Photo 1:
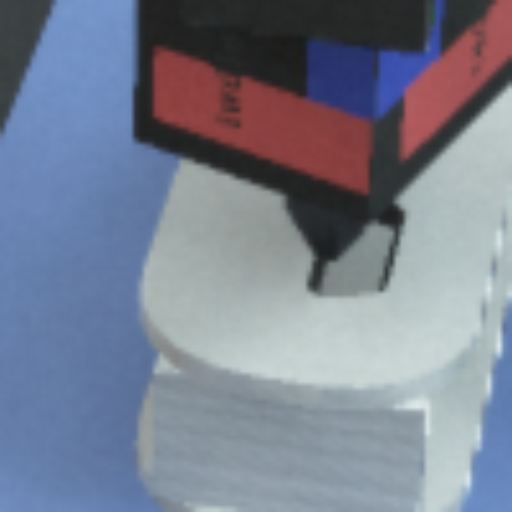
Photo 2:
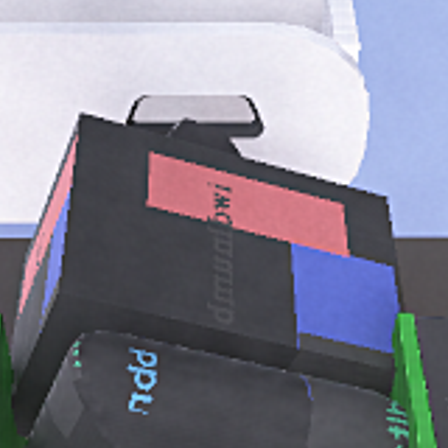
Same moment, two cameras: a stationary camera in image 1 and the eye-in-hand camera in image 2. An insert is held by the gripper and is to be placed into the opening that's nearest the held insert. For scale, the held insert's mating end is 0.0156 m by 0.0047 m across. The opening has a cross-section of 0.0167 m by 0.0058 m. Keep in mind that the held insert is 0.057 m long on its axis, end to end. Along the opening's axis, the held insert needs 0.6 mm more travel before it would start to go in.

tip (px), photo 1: (341, 243)
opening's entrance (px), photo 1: (358, 244)
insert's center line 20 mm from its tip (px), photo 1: (347, 68)
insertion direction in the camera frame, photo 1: [0.00, 0.90, 0.44]
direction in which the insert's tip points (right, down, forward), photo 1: [0.01, 0.90, 0.43]
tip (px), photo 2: (201, 129)
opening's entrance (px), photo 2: (193, 117)
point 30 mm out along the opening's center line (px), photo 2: (193, 293)
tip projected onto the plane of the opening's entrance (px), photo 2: (201, 126)
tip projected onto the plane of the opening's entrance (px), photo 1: (341, 248)
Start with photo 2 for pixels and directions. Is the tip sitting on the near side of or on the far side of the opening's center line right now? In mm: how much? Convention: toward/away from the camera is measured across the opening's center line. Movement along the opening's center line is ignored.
far side, 1.5 mm
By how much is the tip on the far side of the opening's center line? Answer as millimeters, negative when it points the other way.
1.5
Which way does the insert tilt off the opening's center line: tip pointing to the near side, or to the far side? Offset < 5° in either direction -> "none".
none
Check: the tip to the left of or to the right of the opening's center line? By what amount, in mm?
right, 1.0 mm
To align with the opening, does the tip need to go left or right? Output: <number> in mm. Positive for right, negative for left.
-1.0
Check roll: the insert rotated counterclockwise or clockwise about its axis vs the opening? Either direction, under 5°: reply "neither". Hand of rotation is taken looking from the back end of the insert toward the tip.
clockwise
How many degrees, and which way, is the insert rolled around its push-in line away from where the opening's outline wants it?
20° clockwise.
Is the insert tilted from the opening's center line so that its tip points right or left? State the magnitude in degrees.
0°
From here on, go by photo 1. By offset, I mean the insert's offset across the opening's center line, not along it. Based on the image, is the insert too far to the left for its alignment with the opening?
Yes
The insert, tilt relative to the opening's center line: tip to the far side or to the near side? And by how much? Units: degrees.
near side, 1°
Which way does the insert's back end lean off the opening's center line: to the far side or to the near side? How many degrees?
far side, 1°
